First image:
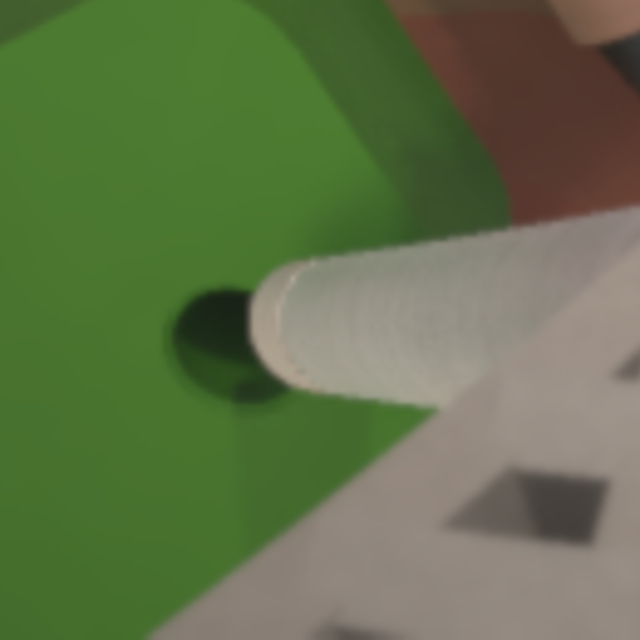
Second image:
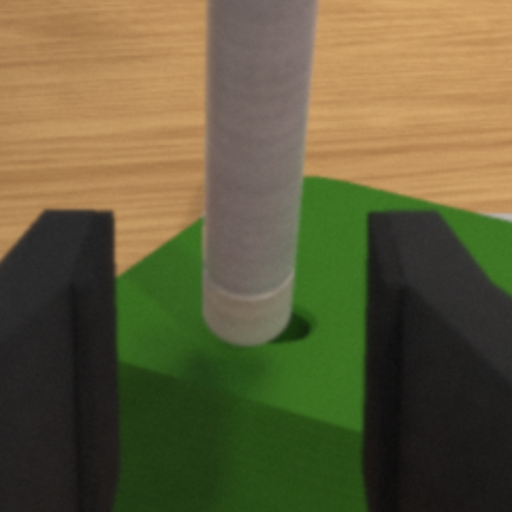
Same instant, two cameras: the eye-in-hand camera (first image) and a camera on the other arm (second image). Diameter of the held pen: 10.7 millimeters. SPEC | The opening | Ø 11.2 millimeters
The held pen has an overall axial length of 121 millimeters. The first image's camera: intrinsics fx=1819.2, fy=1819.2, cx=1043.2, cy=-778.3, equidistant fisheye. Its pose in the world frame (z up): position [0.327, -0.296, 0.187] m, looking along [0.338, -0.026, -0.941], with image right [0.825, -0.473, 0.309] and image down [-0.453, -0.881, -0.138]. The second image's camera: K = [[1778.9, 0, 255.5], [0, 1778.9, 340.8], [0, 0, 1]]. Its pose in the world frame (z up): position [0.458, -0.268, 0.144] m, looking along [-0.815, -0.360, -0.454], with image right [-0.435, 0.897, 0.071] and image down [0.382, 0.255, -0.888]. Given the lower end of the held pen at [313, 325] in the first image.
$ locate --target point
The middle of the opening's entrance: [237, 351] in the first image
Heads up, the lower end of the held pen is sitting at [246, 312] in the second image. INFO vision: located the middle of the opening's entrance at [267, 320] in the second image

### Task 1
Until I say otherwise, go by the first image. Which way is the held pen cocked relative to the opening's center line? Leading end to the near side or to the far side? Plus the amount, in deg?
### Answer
29.9 degrees to the far side
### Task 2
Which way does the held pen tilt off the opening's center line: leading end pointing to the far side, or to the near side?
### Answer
far side
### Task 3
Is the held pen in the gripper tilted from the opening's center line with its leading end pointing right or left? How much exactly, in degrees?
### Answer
11.8 degrees left
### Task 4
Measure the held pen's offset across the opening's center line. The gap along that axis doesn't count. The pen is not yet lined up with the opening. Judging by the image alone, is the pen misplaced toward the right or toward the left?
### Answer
Toward the right
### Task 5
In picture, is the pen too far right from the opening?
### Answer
Yes
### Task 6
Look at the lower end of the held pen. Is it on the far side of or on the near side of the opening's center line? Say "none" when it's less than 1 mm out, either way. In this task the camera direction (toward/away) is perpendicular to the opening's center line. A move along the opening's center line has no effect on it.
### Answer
near side
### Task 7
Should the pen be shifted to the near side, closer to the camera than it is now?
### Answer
No
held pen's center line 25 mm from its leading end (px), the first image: [399, 325]
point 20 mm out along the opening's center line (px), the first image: [213, 470]
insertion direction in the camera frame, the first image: [-0.31, 0.14, 0.94]
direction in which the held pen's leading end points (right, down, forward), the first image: [-0.57, 0.52, 0.64]
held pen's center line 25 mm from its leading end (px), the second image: [252, 190]
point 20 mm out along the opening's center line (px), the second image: [279, 173]
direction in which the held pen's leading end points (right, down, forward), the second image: [-0.03, 0.52, 0.86]
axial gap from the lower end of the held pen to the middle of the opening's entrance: 5 mm
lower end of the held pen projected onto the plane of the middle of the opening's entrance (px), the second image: [243, 348]
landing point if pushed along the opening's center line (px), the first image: [317, 299]
